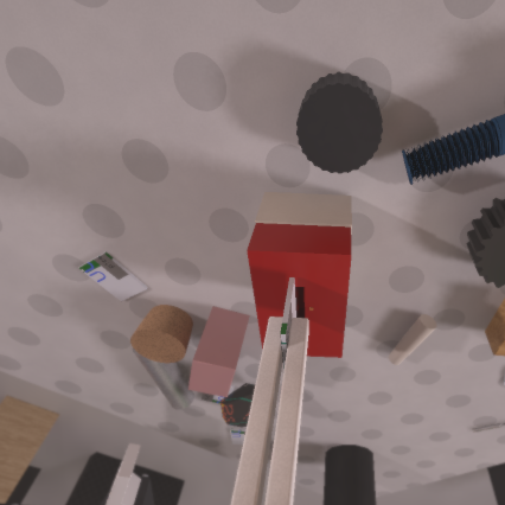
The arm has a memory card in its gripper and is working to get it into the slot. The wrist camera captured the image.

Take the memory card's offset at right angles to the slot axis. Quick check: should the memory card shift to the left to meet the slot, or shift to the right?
It should shift to the right.

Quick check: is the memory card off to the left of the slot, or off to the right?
It's off to the left.

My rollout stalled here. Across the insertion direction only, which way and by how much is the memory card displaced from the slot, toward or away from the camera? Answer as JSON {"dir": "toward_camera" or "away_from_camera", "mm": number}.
{"dir": "toward_camera", "mm": 8.1}

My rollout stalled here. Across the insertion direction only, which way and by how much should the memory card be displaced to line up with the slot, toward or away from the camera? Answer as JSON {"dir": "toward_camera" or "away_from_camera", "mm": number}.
{"dir": "away_from_camera", "mm": 8.1}

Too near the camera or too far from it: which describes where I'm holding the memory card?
Too near the camera.
